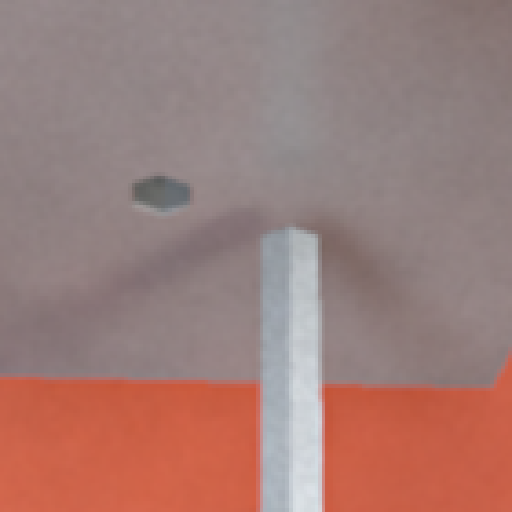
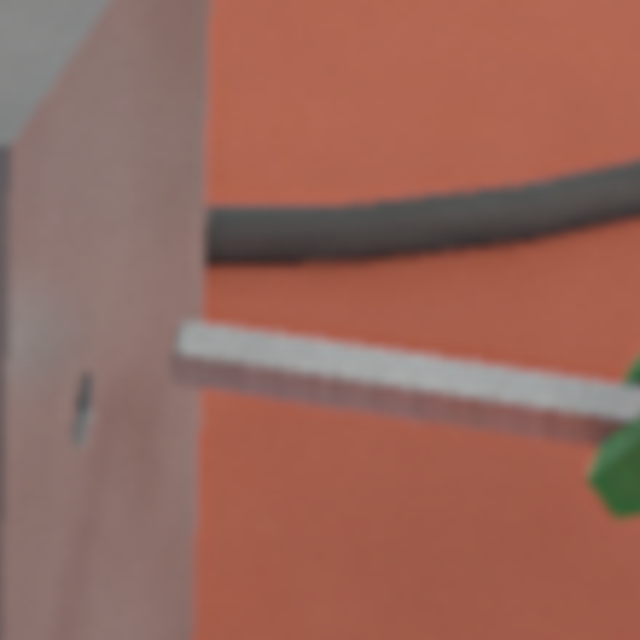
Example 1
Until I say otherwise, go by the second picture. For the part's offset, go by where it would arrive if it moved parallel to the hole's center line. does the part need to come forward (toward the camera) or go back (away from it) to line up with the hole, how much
forward, 11.3 mm
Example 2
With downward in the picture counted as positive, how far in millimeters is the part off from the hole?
-5.5 mm
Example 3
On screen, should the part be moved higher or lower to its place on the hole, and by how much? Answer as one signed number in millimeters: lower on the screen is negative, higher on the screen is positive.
-5.5 mm
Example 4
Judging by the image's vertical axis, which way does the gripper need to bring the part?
Down
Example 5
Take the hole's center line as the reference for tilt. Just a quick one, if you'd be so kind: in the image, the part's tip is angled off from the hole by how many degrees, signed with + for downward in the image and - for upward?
-2°
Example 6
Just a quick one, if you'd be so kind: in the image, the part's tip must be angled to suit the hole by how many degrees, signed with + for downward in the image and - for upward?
+2°
